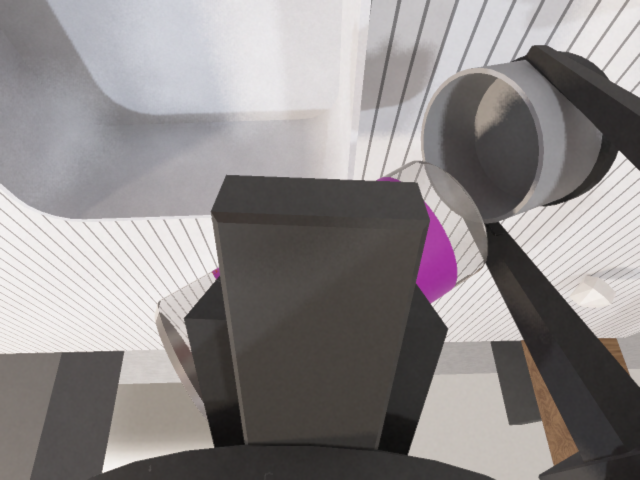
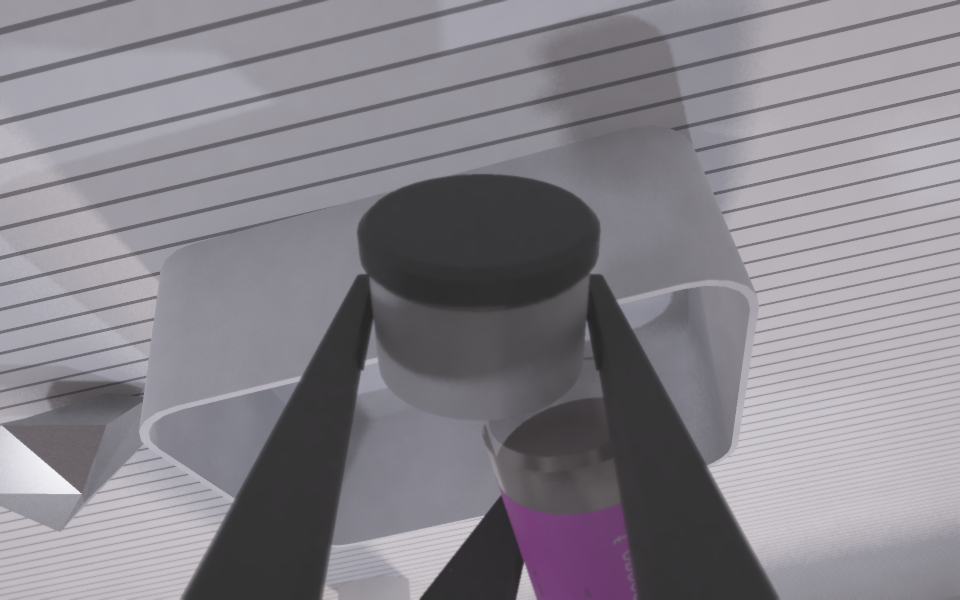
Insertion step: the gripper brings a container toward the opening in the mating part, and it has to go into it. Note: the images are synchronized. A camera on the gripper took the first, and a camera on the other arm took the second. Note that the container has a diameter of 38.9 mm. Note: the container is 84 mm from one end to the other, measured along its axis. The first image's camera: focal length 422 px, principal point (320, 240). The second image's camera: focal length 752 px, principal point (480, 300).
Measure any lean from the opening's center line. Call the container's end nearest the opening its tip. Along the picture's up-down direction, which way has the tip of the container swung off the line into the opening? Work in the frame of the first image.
Upward
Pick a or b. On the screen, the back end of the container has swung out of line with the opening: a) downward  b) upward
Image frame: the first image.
a
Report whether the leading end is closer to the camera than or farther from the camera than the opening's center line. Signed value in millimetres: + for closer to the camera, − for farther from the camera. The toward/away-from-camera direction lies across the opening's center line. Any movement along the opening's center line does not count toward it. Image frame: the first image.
-11.6
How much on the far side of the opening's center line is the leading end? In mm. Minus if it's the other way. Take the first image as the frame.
+11.6
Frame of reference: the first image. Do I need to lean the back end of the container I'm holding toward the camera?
Yes.
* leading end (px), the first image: (443, 216)
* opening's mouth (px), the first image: (472, 149)
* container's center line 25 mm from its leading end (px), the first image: (377, 256)
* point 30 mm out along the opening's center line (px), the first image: (389, 171)
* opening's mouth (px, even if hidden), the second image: (480, 354)
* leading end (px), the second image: (568, 402)
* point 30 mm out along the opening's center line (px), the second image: (482, 460)
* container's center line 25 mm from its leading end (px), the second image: (593, 493)
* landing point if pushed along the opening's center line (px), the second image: (570, 375)
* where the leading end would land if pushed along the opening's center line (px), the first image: (460, 210)
